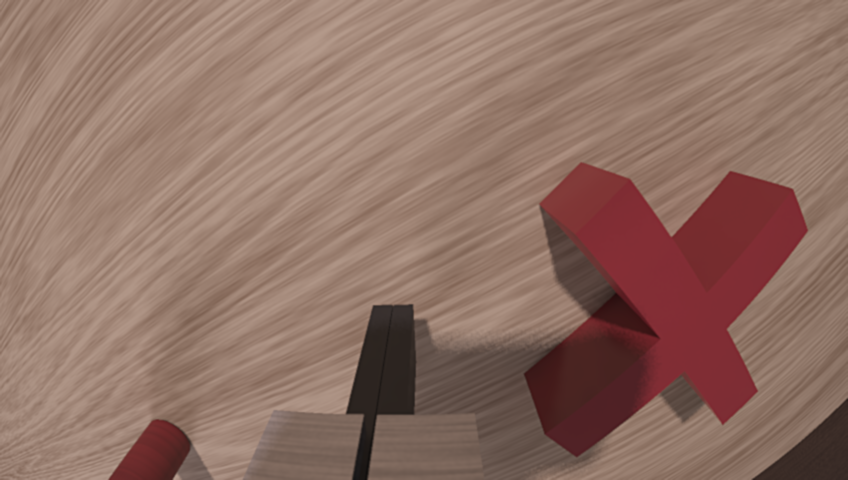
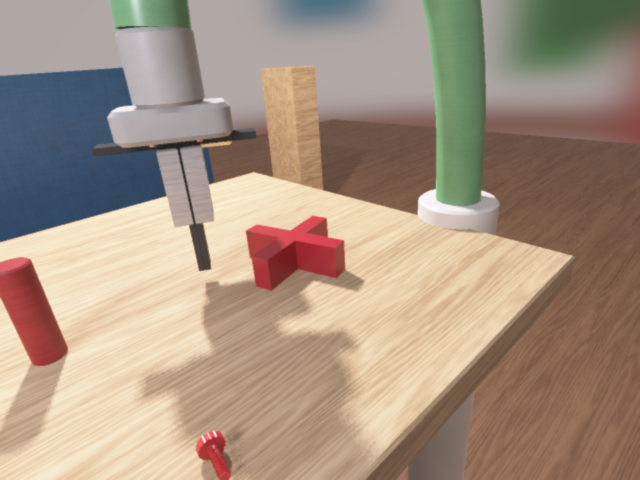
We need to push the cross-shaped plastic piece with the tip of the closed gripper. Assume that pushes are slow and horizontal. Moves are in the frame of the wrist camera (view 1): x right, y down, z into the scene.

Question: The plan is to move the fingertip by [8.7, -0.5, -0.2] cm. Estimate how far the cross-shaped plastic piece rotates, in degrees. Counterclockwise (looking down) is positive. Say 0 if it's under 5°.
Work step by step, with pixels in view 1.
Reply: The push goes from [395, 333] to [679, 305].
In view 1, it goes mostly right.
The center of mass is at [669, 310].
The push's line passes through the center of mass.
Pushing right, through the center of mass, slides it with almost no turn.
Answer: 0

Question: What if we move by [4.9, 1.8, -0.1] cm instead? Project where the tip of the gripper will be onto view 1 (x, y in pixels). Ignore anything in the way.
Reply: [564, 387]

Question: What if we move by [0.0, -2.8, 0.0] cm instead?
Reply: [394, 231]
